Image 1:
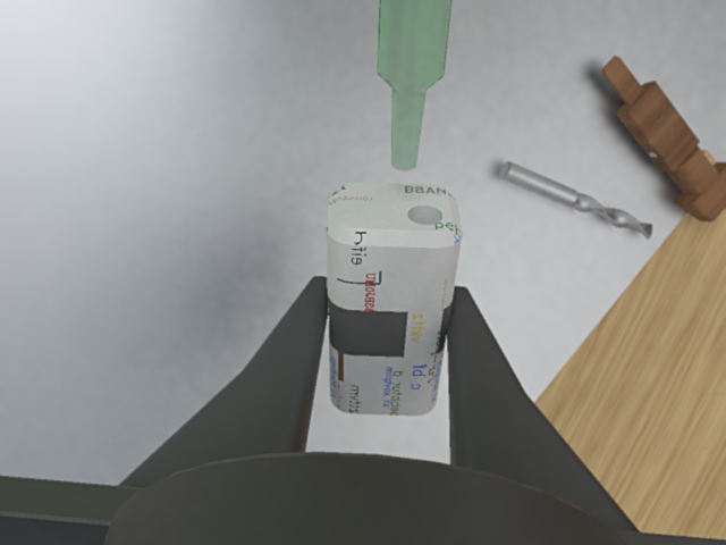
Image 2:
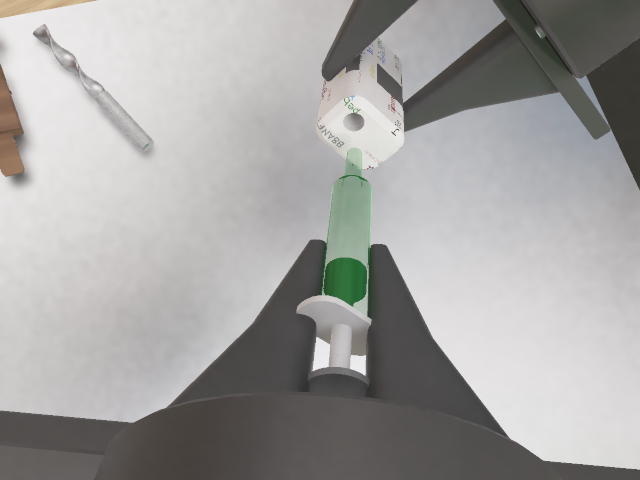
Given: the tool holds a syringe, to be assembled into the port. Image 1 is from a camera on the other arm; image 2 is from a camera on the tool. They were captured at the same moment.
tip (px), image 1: [403, 164]
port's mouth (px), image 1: [425, 214]
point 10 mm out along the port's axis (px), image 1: [429, 168]
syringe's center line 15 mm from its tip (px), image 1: [409, 86]
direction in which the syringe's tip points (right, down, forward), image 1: [-0.02, 0.77, 0.63]
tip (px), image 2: [354, 153]
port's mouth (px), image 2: [353, 122]
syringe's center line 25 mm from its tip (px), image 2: [350, 207]
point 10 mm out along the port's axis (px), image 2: [352, 140]
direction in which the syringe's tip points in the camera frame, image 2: [0.09, -0.71, 0.70]
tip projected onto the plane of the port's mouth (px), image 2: [355, 137]
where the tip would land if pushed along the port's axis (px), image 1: [400, 203]
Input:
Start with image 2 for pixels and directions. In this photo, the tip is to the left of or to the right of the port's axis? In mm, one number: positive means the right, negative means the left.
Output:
1.0
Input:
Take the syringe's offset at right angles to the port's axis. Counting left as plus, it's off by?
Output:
-1.0 mm
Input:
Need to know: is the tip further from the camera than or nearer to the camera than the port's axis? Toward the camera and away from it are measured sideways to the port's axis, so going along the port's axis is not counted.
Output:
further
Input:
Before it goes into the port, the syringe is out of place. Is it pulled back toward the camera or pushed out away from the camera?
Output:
Pushed out
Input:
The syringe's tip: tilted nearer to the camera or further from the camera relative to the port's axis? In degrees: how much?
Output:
0.0°
